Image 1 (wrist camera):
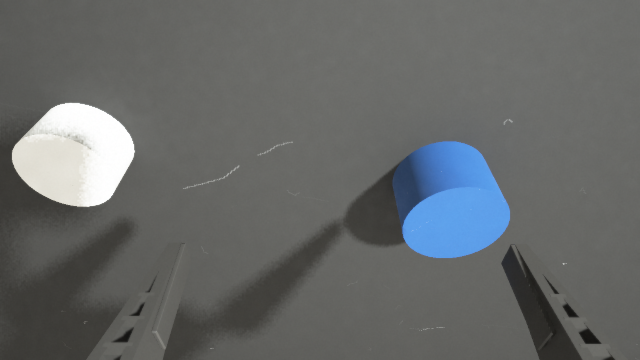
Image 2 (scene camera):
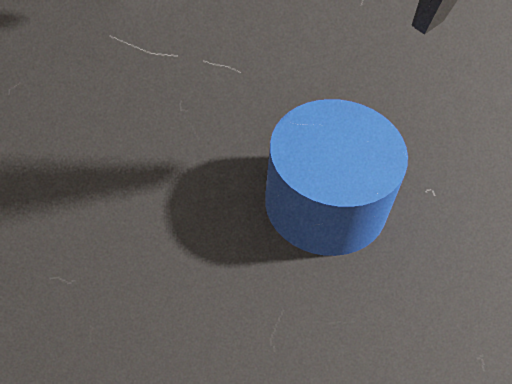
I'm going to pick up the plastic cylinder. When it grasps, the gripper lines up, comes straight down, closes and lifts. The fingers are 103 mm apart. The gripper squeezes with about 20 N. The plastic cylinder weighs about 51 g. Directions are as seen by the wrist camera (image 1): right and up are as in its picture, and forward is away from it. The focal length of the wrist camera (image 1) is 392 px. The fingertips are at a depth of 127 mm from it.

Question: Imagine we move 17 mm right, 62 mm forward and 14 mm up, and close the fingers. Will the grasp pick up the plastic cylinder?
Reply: No.

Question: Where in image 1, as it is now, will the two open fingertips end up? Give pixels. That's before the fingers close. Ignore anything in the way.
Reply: (267, 200) and (480, 201)
